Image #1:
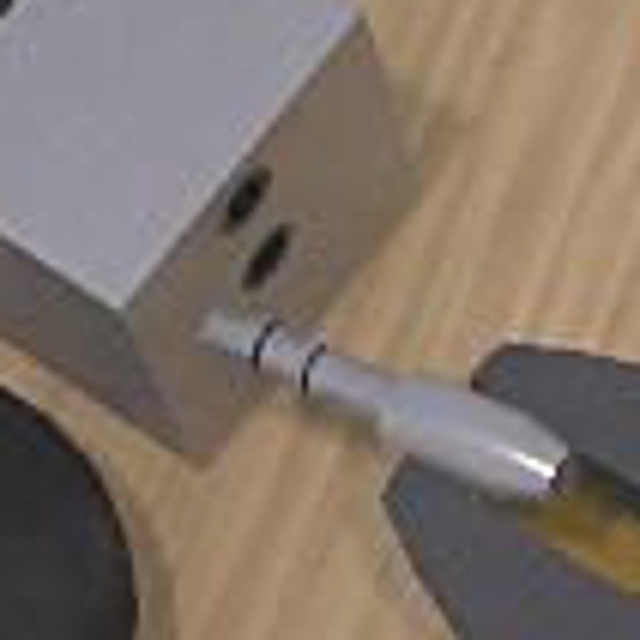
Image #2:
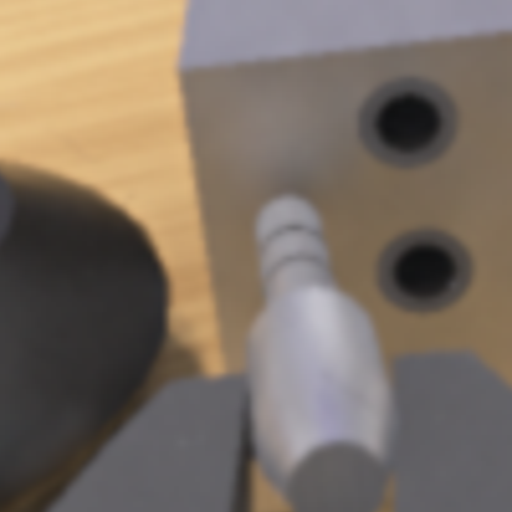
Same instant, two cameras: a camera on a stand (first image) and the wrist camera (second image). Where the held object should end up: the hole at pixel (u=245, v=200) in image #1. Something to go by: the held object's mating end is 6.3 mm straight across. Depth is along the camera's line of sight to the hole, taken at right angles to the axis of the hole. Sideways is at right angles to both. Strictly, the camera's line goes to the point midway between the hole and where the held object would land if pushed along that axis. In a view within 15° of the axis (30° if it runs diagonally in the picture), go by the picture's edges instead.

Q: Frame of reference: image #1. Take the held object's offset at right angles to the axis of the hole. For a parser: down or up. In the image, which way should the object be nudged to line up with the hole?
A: up

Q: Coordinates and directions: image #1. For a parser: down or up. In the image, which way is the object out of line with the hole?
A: down

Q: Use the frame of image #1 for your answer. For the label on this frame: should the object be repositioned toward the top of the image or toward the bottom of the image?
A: Top

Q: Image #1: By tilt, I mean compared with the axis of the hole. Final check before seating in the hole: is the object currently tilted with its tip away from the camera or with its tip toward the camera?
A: It is tilted with its tip 8.5° away from the camera.

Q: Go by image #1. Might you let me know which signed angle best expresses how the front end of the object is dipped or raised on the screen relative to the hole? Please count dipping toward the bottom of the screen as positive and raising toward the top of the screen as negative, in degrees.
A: +7.6°
